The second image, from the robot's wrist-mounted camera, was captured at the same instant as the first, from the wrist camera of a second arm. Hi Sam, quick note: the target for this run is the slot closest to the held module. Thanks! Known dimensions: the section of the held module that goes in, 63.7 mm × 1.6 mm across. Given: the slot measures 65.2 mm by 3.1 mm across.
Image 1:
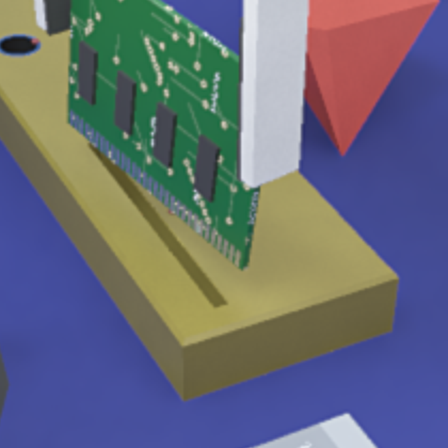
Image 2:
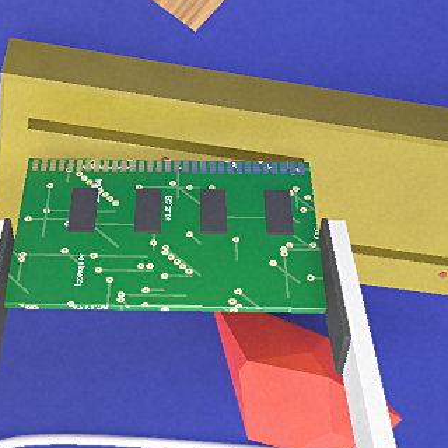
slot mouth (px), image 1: [153, 217]
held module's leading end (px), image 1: [152, 192]
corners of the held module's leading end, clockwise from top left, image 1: [69, 125], [75, 123], [244, 266], [238, 268]
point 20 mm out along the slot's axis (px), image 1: [150, 136]
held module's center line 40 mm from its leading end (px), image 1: [168, 12]
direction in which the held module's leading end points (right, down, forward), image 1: [-0.17, 0.75, 0.64]
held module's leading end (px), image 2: [168, 162]
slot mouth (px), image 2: [168, 144]
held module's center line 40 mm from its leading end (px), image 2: [165, 305]
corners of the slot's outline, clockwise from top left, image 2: [28, 118], [304, 159], [301, 169], [28, 129]
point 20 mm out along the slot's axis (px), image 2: [168, 200]
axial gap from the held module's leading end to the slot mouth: 6.5 mm
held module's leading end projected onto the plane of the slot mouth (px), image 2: [168, 144]
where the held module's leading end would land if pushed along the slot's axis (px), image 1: [152, 217]
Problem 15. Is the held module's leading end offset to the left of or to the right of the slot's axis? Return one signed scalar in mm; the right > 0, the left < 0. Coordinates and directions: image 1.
0.0
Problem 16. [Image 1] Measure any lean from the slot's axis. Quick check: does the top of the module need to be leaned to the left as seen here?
Yes.
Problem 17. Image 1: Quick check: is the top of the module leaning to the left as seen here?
No.
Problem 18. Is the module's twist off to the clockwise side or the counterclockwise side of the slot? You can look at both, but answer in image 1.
counterclockwise
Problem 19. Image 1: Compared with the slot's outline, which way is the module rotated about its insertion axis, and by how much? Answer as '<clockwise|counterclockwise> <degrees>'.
counterclockwise 10
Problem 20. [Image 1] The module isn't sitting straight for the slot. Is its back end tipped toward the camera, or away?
Away
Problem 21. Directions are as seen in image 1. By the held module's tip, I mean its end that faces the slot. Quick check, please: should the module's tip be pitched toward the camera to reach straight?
No
